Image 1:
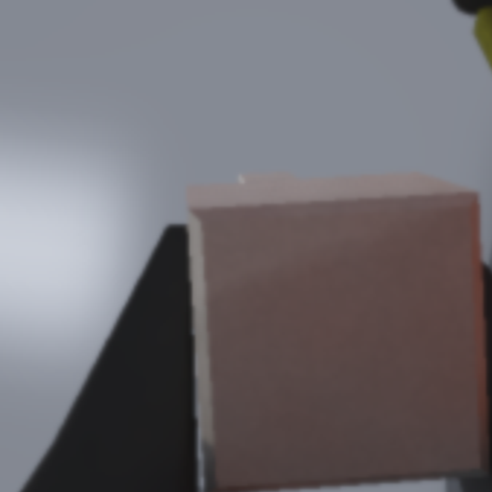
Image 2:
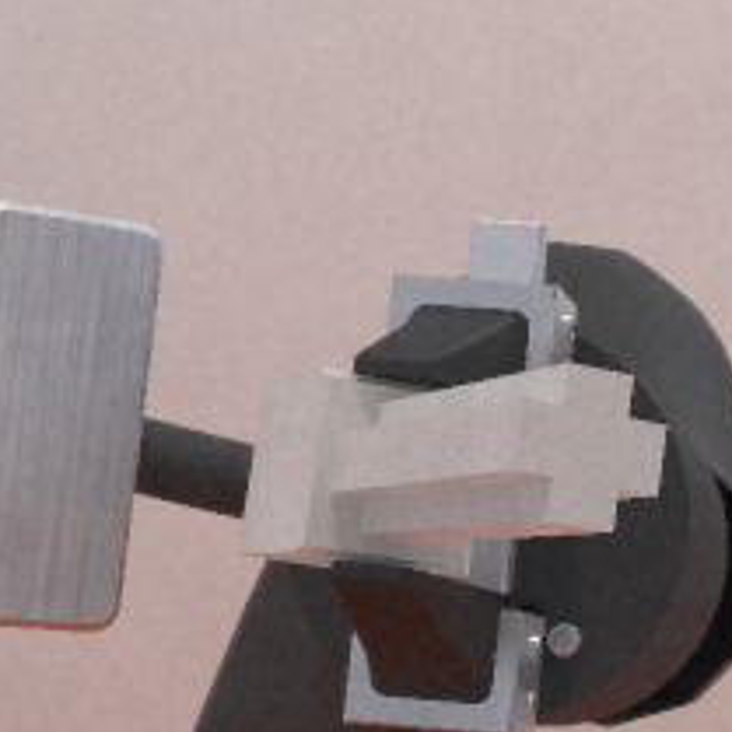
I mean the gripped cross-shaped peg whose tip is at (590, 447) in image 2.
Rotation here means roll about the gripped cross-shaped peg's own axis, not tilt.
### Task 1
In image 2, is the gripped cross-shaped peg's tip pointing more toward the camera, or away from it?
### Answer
Toward

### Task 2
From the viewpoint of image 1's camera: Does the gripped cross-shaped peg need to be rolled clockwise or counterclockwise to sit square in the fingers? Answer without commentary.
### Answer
Clockwise
